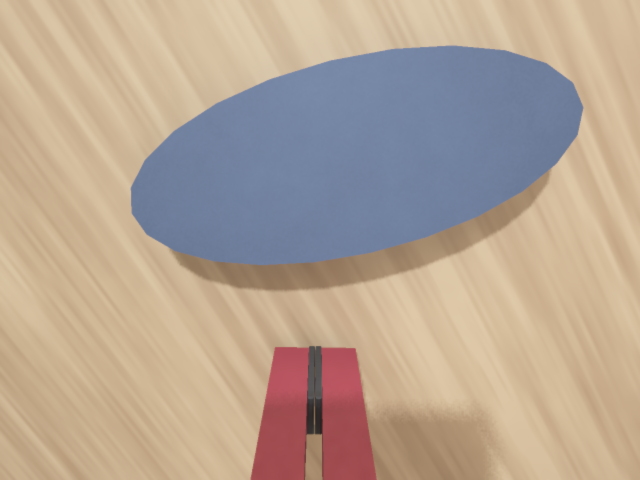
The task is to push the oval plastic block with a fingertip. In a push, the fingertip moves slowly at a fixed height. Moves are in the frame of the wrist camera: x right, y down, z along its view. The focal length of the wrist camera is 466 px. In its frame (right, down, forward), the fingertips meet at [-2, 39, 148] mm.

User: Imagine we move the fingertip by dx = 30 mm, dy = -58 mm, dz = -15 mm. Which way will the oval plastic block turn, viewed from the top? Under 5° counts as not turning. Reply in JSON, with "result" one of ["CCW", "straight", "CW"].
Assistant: {"result": "CCW"}

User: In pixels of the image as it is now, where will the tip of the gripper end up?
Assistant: [421, 173]

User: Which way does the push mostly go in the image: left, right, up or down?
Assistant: up

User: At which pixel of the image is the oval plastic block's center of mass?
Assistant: [348, 158]

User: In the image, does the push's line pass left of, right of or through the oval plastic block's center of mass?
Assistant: Right of it

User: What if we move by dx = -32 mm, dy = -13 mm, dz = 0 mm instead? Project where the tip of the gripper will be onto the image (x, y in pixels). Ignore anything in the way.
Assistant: [214, 319]

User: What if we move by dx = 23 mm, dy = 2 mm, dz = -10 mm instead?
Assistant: [393, 376]
